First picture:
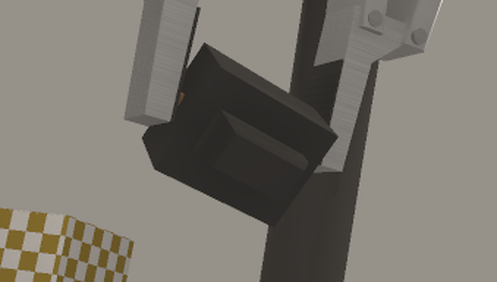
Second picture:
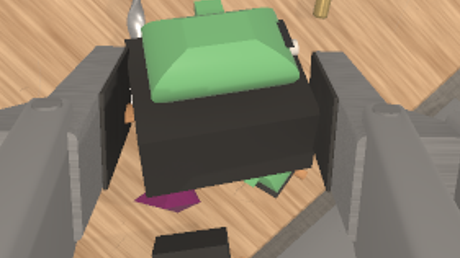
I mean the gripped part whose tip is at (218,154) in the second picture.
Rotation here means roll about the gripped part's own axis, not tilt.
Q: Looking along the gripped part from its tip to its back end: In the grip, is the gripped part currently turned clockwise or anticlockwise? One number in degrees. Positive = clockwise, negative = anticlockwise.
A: +12.2
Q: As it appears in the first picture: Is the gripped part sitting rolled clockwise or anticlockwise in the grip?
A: Clockwise
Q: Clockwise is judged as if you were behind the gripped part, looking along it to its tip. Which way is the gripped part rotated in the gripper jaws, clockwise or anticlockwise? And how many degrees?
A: Anticlockwise, 12.2 degrees
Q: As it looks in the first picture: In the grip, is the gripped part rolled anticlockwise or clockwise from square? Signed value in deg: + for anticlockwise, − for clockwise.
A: -12.2
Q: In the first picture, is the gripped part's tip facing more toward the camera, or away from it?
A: Toward
